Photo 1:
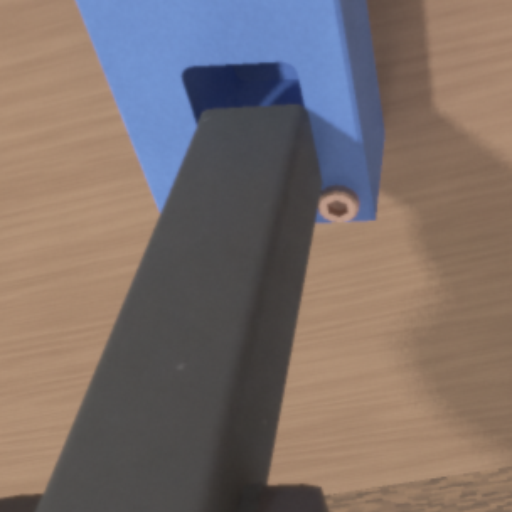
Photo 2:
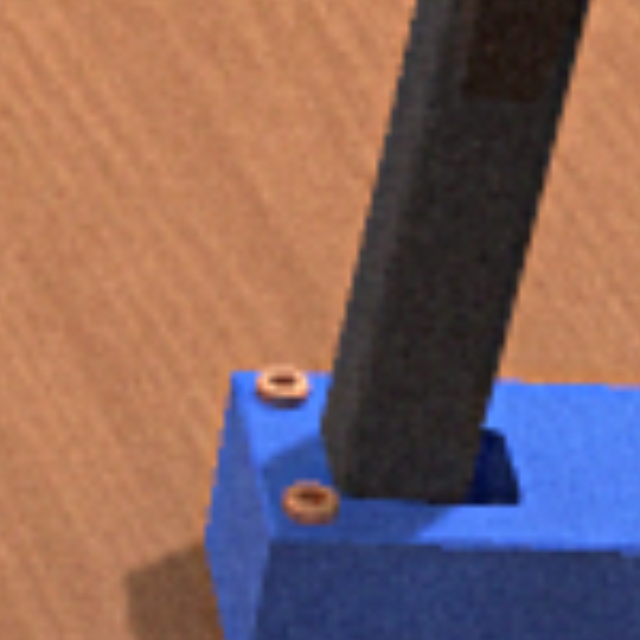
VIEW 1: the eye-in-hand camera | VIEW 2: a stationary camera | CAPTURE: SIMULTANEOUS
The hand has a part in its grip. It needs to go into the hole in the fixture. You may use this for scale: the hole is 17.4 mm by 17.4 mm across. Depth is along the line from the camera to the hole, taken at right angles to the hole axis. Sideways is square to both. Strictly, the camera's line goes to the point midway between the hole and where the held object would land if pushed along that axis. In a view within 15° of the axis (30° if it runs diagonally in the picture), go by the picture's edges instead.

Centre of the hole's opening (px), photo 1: (249, 113)
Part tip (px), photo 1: (264, 150)
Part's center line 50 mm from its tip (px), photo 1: (189, 406)
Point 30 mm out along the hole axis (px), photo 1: (205, 247)
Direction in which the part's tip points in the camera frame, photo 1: [-0.03, -0.63, 0.77]
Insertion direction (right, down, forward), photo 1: [-0.01, -0.66, 0.75]
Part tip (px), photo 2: (391, 463)
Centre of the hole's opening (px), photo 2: (444, 465)
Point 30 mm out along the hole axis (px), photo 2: (485, 259)
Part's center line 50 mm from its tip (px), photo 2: (474, 117)
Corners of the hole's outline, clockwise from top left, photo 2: (364, 423), (502, 428), (525, 507), (384, 502)
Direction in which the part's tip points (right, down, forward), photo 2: [-0.08, 0.78, 0.63]
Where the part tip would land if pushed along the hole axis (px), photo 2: (391, 467)
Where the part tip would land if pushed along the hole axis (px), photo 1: (264, 148)

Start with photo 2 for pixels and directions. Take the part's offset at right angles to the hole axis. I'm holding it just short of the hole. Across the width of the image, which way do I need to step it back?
To the right.

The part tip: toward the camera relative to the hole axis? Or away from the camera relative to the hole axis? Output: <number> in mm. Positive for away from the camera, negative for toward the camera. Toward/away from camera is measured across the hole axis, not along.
-2.6

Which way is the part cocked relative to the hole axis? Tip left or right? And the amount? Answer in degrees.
Left, 2 degrees

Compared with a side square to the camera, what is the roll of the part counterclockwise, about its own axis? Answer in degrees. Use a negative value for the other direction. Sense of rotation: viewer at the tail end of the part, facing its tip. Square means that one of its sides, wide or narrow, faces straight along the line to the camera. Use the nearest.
16
